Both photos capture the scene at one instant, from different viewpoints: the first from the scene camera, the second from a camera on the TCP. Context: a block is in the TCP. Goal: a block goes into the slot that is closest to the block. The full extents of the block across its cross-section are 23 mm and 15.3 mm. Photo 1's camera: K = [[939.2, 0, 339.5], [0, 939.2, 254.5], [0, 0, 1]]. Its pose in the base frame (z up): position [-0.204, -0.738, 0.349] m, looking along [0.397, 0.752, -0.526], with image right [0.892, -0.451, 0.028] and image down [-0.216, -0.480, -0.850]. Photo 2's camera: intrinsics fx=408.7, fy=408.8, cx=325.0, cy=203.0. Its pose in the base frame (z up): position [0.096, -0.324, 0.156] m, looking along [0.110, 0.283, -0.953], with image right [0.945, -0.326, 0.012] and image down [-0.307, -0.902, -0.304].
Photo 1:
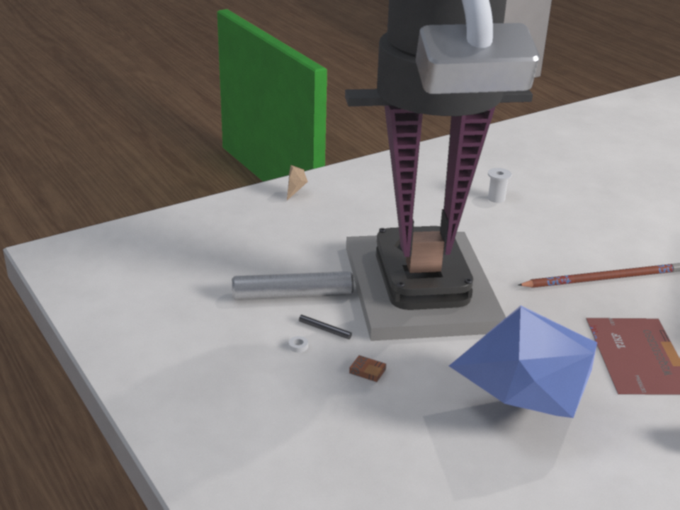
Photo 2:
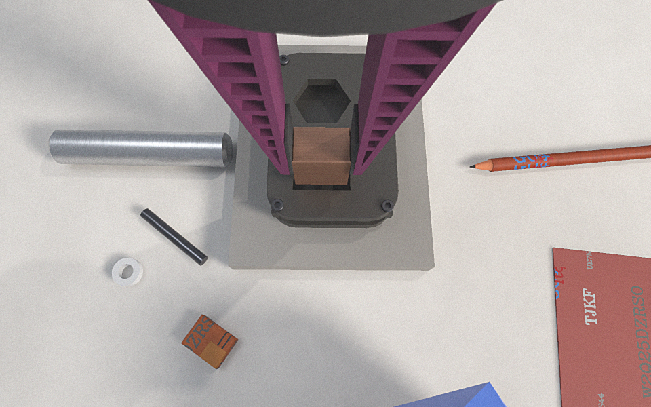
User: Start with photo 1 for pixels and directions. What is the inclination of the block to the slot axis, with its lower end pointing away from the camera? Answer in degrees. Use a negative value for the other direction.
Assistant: 0
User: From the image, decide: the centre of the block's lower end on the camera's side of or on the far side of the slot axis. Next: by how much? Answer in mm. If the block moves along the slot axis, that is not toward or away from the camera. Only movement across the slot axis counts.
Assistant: camera's side, 0.9 mm
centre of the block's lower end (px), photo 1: [423, 266]
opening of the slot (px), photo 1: [422, 271]
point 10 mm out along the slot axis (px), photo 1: [423, 259]
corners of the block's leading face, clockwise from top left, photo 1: [406, 262], [435, 260], [440, 271], [410, 272]
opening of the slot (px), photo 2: [321, 170]
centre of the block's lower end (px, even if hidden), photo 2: [321, 168]
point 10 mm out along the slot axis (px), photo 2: [321, 162]
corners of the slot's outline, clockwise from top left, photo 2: [293, 151], [349, 152], [350, 190], [291, 189]
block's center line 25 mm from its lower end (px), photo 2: [321, 144]
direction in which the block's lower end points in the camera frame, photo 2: [-0.01, 0.30, 0.95]
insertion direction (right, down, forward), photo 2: [-0.01, 0.30, 0.95]
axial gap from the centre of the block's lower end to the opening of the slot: 4.3 mm
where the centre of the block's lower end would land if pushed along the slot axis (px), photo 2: [321, 172]
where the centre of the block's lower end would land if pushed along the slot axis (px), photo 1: [422, 271]
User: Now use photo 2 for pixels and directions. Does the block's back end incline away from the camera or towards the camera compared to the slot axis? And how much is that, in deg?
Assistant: 0°
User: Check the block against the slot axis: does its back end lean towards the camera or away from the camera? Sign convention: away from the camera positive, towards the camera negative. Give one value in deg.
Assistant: 0
